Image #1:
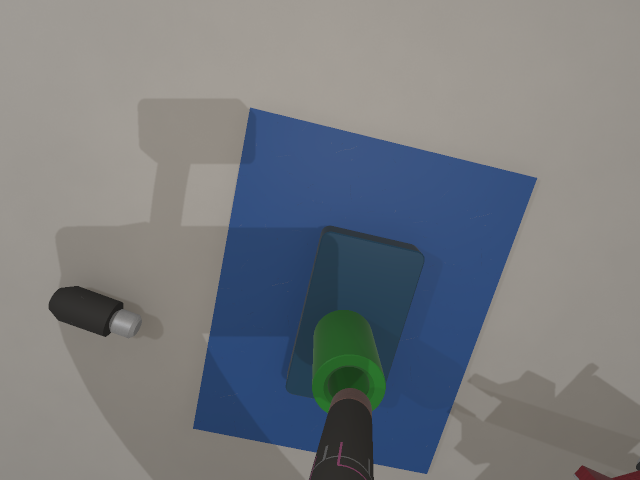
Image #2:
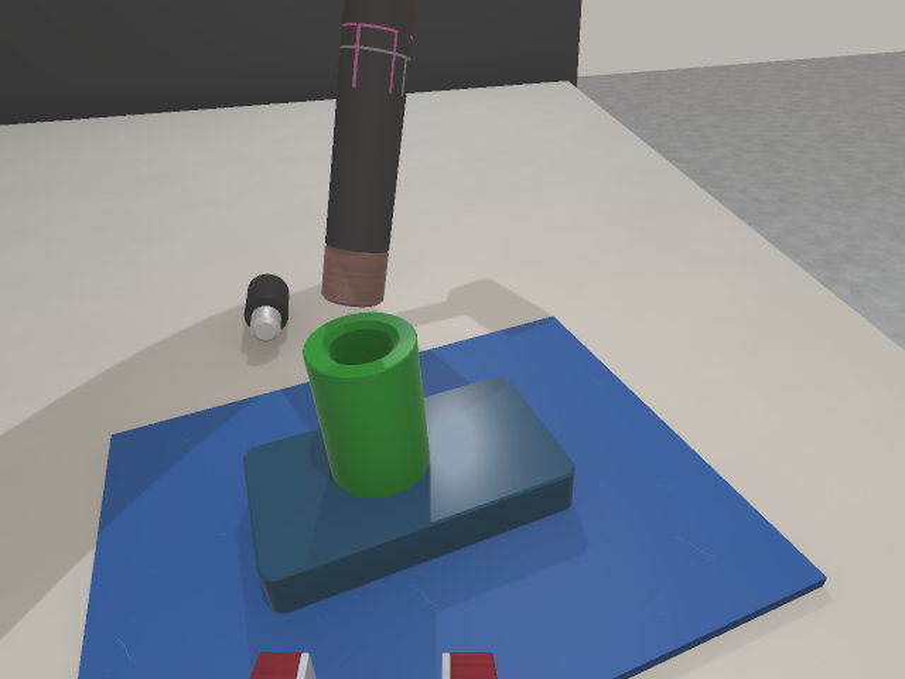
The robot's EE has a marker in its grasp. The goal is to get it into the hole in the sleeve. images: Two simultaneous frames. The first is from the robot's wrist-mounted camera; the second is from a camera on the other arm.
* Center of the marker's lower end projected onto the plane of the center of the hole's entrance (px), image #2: (359, 341)
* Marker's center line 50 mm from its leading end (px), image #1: (343, 470)
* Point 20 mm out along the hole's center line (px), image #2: (349, 277)
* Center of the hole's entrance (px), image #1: (349, 388)
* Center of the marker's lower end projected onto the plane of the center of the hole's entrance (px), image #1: (348, 388)

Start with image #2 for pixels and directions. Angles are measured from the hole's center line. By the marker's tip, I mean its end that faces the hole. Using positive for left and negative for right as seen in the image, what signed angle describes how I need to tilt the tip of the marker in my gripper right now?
-14.7°

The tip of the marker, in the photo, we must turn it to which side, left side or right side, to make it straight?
right
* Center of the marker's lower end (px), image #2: (352, 299)

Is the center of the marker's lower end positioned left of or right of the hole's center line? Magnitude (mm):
Left, 0.1 mm
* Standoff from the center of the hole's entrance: 13.4 mm

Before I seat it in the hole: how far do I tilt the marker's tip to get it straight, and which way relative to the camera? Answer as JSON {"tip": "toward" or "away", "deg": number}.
{"tip": "away", "deg": 13.8}
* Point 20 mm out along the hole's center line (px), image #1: (352, 419)
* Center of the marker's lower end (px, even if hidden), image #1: (351, 408)
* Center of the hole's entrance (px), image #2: (360, 341)
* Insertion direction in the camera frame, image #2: [0.06, 0.83, 0.56]
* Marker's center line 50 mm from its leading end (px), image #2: (371, 99)
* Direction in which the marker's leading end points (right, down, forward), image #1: [0.12, 0.07, 0.99]
